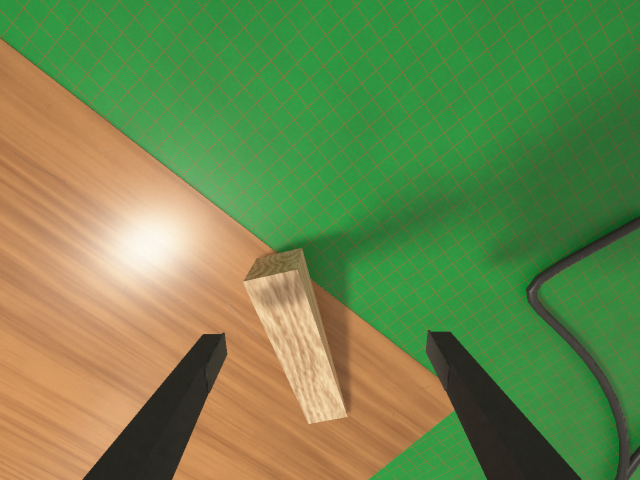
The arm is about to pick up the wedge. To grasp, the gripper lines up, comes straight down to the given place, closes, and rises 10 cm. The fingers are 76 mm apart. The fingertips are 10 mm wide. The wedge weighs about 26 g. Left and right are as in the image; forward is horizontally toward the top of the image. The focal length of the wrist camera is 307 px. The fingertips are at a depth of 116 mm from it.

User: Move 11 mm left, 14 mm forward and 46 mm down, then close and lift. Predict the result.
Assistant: It's held firmly, and lifts cleanly.

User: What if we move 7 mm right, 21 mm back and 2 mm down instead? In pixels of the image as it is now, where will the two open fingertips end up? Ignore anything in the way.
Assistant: (250, 383) and (437, 381)

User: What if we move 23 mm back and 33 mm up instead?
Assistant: (200, 475) and (454, 473)

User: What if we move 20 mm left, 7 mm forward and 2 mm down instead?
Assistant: (173, 322) and (372, 320)

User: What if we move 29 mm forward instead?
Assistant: (218, 273) and (434, 270)
